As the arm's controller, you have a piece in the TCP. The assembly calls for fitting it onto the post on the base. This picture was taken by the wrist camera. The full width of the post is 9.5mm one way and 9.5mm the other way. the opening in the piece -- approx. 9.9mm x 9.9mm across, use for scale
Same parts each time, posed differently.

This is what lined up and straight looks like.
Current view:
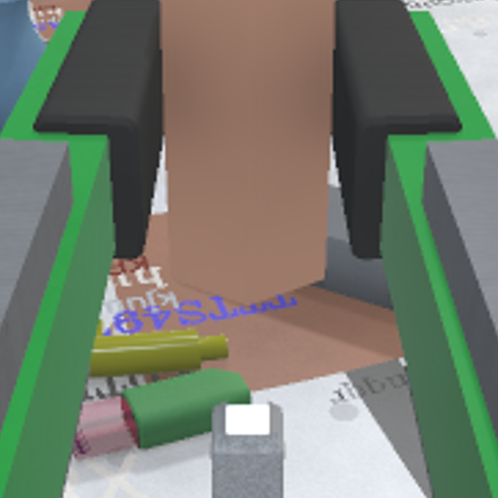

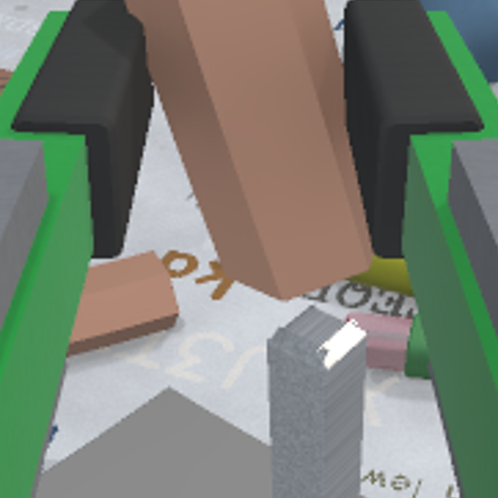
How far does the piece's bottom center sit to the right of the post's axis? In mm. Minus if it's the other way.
-1
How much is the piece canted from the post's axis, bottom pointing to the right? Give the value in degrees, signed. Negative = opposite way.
14.4
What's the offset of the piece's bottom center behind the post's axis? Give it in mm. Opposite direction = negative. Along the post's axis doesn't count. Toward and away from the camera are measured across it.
-1
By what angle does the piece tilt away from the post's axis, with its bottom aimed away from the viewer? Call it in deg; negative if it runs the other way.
-1.5
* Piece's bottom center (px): (307, 249)
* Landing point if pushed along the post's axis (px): (307, 333)

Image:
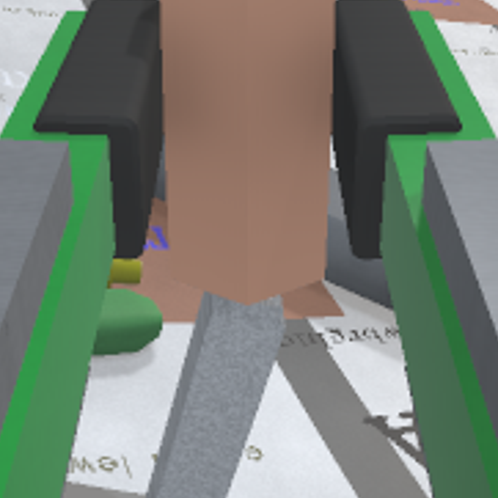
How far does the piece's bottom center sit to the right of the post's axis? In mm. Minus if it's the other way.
-1
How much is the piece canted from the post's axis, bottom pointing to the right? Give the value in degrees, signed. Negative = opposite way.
13.0
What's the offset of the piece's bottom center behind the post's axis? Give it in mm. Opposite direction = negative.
-2
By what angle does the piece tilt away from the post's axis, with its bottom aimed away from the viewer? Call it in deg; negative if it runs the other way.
3.3
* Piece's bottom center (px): (247, 256)
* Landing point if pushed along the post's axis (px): (235, 297)

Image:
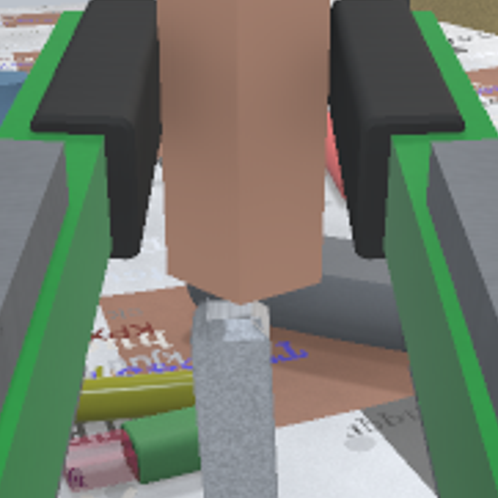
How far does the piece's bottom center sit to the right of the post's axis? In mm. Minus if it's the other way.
3
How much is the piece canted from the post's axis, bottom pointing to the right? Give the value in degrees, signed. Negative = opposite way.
-2.5
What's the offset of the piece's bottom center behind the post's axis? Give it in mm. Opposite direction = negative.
-3
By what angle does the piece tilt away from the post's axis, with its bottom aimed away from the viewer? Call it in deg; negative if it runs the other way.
12.1
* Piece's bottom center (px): (247, 256)
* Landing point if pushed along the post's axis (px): (250, 317)

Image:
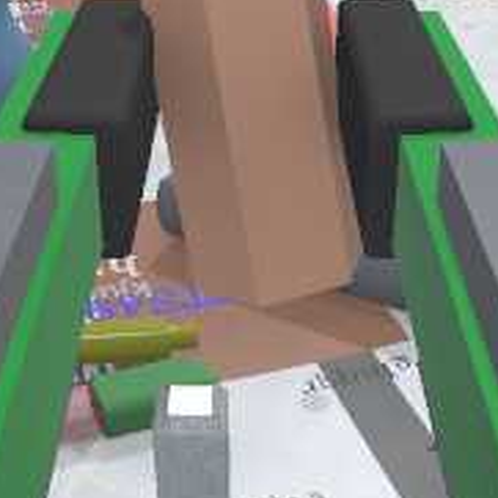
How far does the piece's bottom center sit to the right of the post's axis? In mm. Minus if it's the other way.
11
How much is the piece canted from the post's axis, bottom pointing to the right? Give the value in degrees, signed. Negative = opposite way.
9.3
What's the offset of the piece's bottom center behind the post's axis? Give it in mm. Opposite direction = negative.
-4
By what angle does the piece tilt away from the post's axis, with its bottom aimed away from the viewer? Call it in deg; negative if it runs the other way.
-12.0
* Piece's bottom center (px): (282, 269)
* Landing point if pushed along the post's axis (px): (278, 419)

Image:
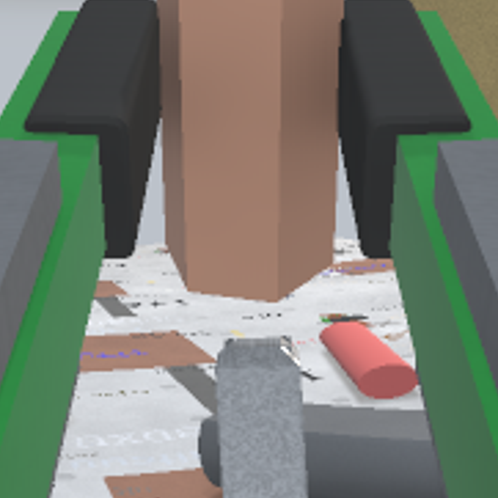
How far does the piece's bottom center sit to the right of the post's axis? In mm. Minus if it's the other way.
0
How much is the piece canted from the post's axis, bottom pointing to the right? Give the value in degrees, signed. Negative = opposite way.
-2.5
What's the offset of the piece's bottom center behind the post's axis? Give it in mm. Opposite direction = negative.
3
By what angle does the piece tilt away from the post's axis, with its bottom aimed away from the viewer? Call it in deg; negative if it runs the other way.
28.4
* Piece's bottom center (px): (248, 256)
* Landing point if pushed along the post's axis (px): (252, 338)

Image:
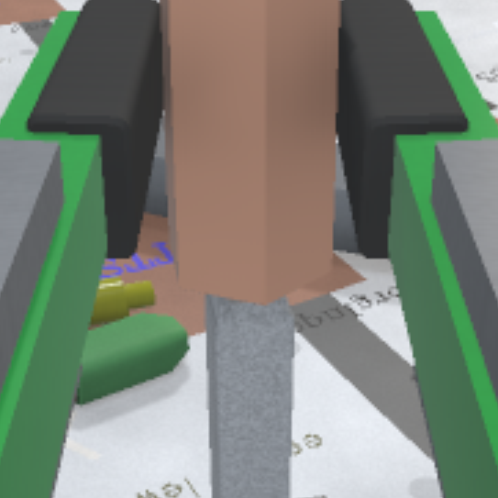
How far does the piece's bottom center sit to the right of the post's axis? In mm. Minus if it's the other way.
0
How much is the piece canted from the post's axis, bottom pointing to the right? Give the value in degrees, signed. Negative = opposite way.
0.1
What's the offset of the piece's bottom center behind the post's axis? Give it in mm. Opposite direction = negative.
0
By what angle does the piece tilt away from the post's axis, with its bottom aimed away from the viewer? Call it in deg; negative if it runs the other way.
0.0
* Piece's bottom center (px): (248, 258)
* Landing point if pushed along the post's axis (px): (248, 289)

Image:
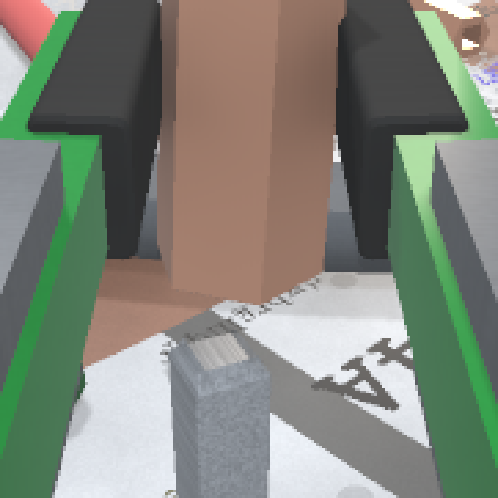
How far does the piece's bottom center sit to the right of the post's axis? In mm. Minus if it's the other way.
2
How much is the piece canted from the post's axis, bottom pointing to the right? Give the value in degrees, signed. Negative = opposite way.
-2.7
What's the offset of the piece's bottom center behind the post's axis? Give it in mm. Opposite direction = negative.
6
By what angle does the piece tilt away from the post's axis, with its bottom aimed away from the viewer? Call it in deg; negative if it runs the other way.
-2.1
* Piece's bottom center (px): (237, 260)
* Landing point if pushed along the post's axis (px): (238, 321)
